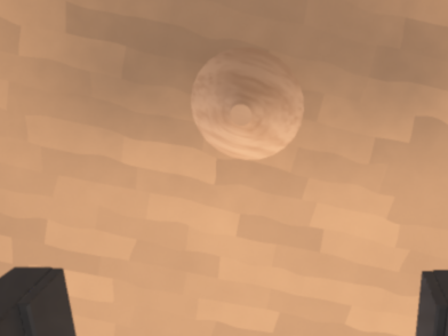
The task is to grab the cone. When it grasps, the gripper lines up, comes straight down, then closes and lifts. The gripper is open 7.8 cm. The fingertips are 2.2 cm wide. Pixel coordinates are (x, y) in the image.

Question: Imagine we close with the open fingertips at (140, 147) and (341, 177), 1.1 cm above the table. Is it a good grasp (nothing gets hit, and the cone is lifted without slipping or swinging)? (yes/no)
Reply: no
